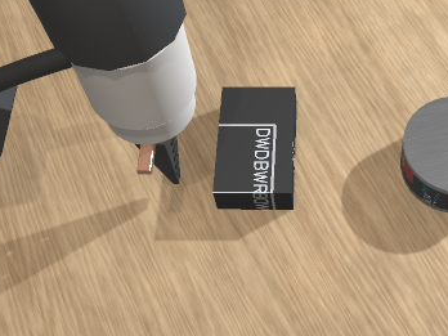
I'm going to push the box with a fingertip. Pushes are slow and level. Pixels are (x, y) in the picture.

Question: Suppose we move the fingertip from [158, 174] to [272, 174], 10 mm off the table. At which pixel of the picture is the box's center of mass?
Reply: [257, 147]

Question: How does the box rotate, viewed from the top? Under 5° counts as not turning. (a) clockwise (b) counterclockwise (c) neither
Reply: b
